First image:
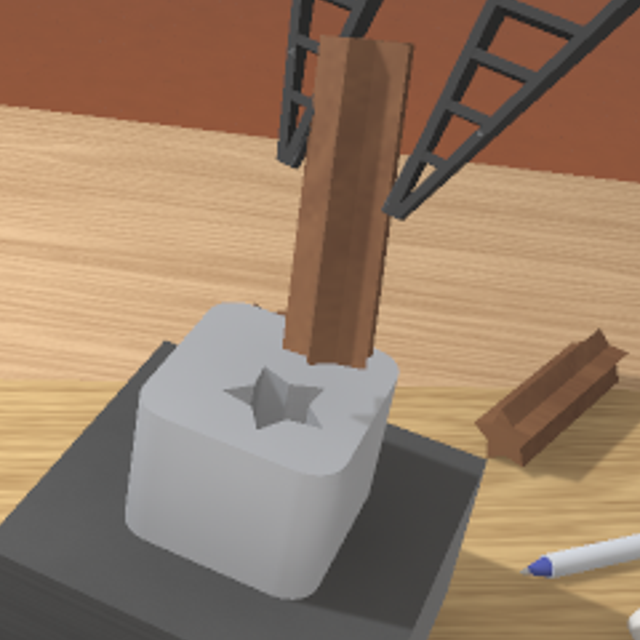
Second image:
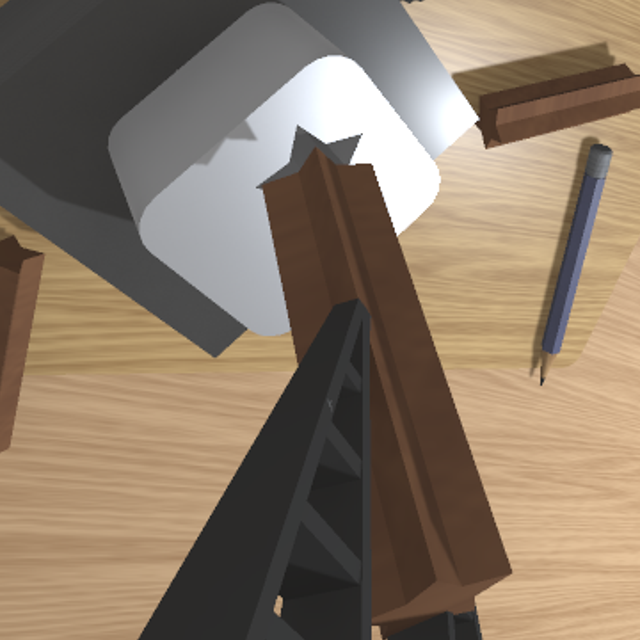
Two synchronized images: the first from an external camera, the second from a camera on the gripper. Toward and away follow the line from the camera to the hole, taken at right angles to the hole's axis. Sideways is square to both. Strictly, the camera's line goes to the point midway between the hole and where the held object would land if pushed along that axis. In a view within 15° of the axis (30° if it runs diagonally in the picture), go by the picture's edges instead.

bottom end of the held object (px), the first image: (329, 356)
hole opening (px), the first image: (278, 399)
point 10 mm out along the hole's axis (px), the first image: (284, 368)
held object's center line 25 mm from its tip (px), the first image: (342, 256)
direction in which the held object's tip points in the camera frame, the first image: [-0.09, 0.98, 0.18]
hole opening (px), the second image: (316, 174)
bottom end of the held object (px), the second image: (318, 185)
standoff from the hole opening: 0.0177 m
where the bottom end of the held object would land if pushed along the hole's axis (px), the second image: (288, 148)
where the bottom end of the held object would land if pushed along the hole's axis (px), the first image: (317, 413)

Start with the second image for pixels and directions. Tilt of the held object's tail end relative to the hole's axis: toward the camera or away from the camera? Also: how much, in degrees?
10° away

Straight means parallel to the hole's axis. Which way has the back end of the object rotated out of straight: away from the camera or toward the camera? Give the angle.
Away from the camera, 10°

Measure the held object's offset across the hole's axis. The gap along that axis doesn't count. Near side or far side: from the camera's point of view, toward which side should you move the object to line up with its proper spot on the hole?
Far side

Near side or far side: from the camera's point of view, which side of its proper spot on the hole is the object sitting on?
Near side

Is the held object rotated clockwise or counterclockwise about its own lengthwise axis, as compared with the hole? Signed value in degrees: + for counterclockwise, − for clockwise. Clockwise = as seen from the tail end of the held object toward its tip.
-10

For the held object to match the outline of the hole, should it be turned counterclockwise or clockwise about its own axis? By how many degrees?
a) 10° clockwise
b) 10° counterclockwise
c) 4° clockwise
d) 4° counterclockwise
b
